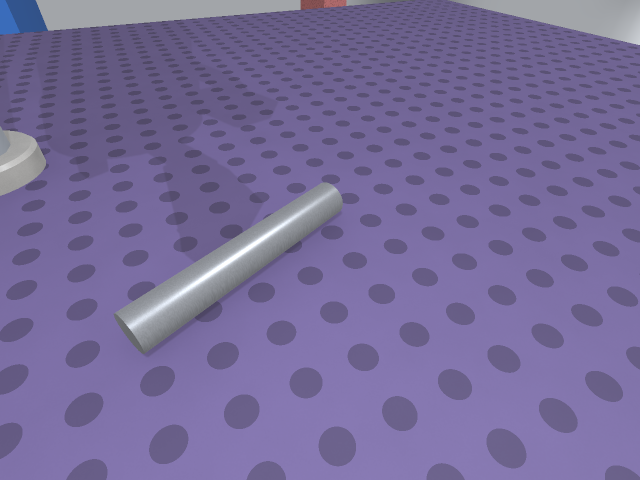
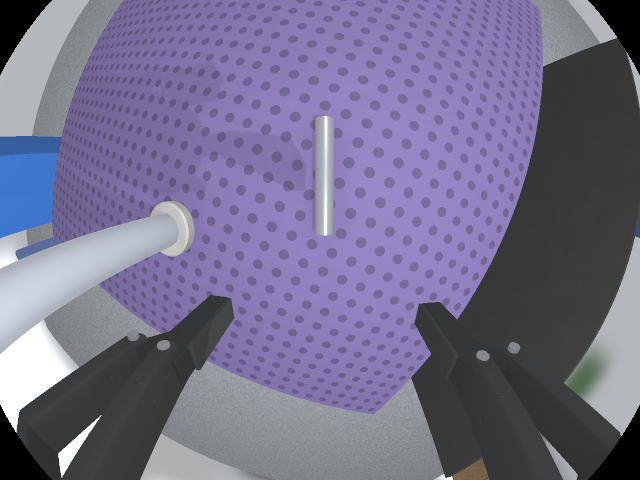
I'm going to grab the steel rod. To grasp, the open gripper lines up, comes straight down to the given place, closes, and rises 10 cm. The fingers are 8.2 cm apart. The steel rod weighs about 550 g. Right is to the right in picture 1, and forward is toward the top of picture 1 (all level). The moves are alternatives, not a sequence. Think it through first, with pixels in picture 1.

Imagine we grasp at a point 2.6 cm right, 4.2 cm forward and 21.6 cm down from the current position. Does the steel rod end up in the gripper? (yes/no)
Open fingertips: (184, 241) and (272, 308)
Their height above the table: 0.7 cm
Way in: clear.
The fingers overlap it by 1.7 cm from their tips.
Width at the pads: 2.4 cm
Once gripped, the pads press on it head-on.
Weight: about 550 g
Center of mass: (248, 252), 1.7 cm horizontally from the middle of where it's gripped
The pads can hold that.
Answer: yes

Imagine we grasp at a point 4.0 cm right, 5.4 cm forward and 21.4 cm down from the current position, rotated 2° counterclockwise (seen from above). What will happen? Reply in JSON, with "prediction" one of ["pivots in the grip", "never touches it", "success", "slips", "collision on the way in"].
Open fingertips: (207, 227) and (301, 286)
Their height above the table: 1.0 cm
Way in: clear.
The fingers overlap it by 1.4 cm from their tips.
Width at the pads: 2.4 cm
Once gripped, the pads press on it head-on.
Weight: about 550 g
Center of mass: (248, 252), 0.1 cm horizontally from the middle of where it's gripped
The pads can hold that.
Answer: {"prediction": "success"}
